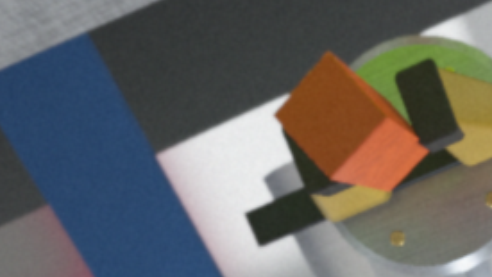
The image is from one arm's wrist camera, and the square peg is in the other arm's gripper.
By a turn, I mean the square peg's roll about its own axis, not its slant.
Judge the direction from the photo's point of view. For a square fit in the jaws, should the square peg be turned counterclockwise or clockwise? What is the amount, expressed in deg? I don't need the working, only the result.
clockwise, 22°
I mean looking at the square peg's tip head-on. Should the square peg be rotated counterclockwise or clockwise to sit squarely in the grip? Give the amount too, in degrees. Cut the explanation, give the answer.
clockwise, 22°
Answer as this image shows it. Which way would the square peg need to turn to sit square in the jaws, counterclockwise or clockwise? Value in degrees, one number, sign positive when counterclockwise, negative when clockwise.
-22
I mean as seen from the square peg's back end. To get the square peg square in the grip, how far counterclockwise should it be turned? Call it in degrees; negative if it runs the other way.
22
